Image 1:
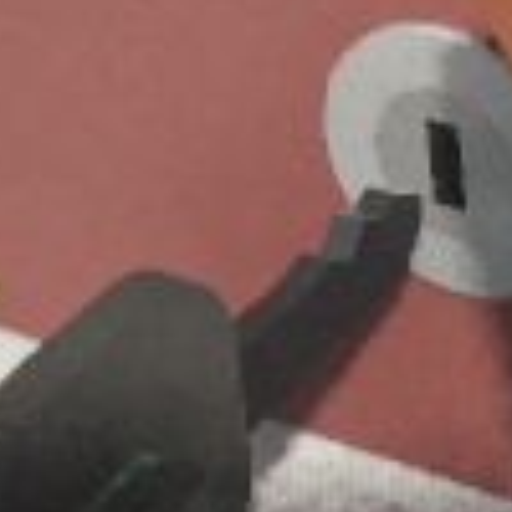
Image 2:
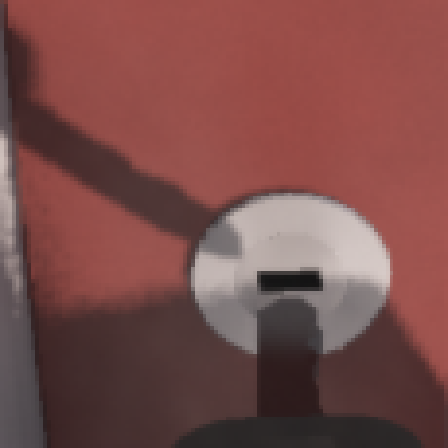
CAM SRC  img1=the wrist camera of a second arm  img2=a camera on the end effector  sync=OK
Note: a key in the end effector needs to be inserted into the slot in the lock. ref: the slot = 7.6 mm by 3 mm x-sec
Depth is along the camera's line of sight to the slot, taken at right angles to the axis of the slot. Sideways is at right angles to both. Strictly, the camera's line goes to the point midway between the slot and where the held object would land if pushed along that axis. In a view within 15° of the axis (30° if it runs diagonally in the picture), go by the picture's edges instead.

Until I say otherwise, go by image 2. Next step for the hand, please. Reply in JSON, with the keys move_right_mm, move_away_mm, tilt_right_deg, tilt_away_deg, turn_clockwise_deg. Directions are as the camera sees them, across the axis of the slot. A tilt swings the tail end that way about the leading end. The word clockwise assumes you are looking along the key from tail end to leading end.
{"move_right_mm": 0.0, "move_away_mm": 0.0, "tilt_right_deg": 0, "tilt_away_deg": 0, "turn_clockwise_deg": 0}
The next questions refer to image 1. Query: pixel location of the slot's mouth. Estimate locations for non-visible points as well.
x=446, y=165
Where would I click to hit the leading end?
x=406, y=204
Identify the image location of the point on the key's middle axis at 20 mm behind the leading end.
x=257, y=352
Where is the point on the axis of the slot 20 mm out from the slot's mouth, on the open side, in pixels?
x=304, y=304
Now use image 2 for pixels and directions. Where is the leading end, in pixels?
x=290, y=306
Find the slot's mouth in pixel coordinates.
x=290, y=280
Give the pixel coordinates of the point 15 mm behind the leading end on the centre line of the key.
x=293, y=379
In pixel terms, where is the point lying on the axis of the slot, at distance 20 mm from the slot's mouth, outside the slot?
x=293, y=373
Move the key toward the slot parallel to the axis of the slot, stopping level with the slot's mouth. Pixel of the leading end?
x=289, y=280
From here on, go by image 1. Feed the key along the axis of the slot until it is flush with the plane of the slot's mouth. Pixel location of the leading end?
x=446, y=165
